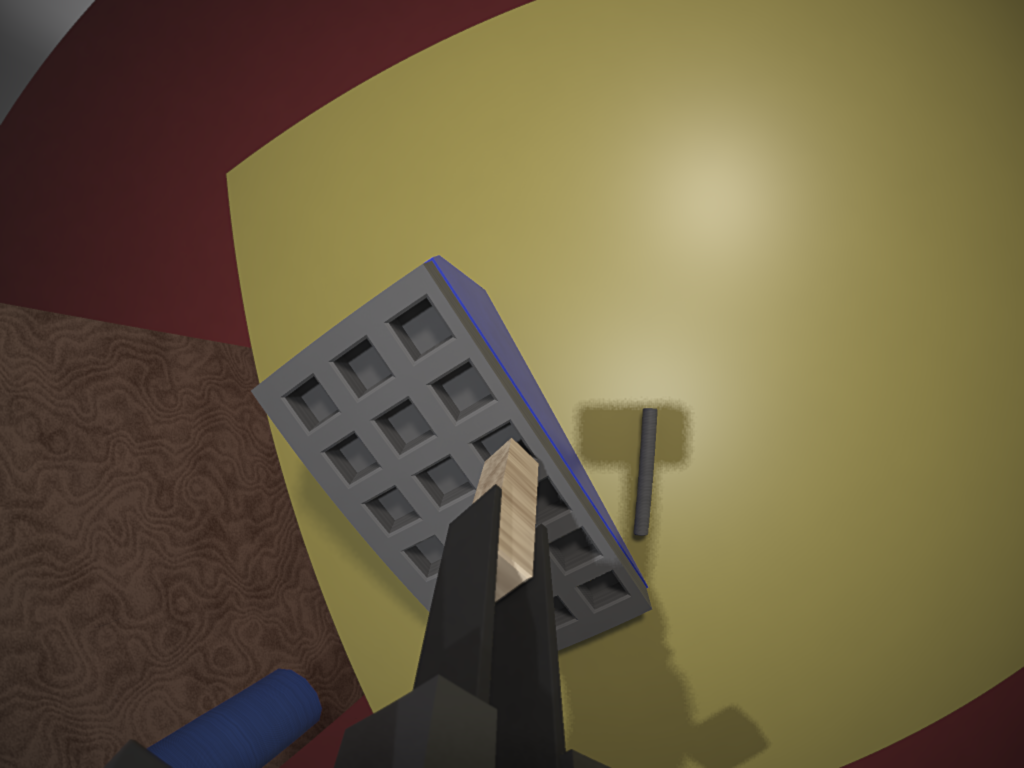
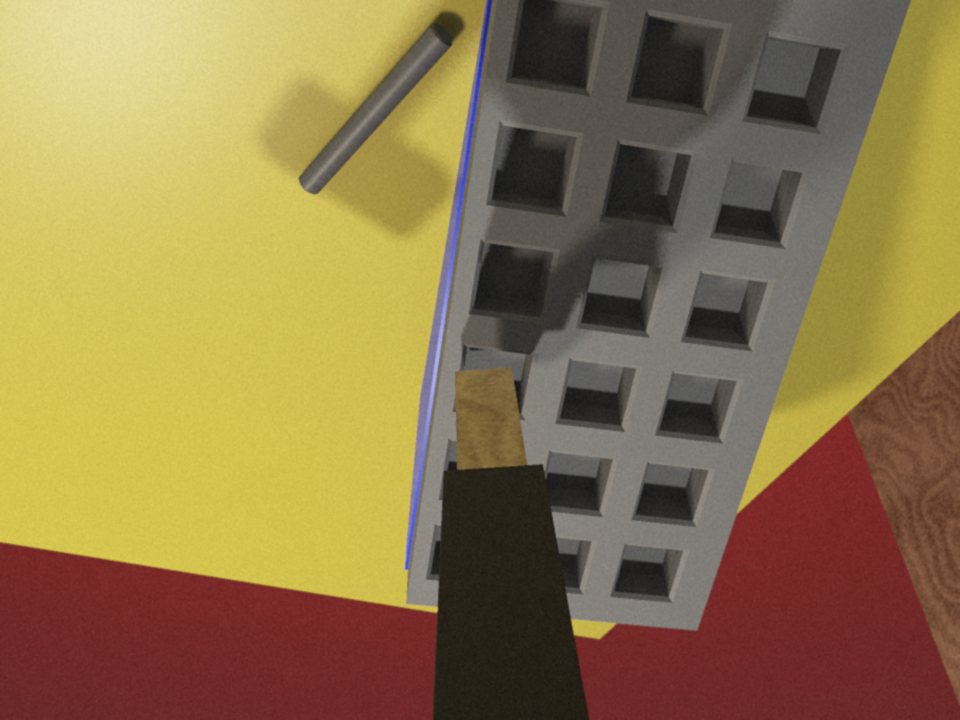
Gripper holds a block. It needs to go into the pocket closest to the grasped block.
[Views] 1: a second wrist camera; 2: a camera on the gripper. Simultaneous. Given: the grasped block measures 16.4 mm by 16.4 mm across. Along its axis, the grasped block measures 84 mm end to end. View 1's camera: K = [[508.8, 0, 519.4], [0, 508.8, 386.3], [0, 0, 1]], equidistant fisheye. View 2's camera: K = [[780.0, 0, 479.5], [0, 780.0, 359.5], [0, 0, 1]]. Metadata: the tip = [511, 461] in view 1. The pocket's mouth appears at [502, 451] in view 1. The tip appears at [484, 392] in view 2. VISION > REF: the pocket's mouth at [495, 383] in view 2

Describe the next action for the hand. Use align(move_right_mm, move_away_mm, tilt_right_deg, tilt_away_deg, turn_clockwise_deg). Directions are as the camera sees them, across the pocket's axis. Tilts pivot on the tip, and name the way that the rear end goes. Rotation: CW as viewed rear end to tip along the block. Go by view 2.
align(3.6, 3.0, 1, -3, 13)
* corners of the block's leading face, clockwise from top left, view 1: [488, 461], [511, 439], [535, 462], [511, 483]
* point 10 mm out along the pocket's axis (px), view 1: [501, 461]
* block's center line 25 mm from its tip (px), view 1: [507, 487]
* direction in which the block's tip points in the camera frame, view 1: [0.05, -0.26, 0.96]
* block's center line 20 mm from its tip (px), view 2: [487, 427]
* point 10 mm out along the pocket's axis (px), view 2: [497, 397]
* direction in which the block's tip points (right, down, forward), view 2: [-0.04, -0.45, 0.89]
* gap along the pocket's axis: 11.7 mm
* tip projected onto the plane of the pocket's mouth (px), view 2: [482, 375]
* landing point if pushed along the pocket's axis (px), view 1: [512, 450]
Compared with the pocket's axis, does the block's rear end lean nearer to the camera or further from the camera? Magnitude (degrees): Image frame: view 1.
2.5° nearer
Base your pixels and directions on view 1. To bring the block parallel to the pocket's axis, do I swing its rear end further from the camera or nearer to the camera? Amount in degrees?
2.5° further
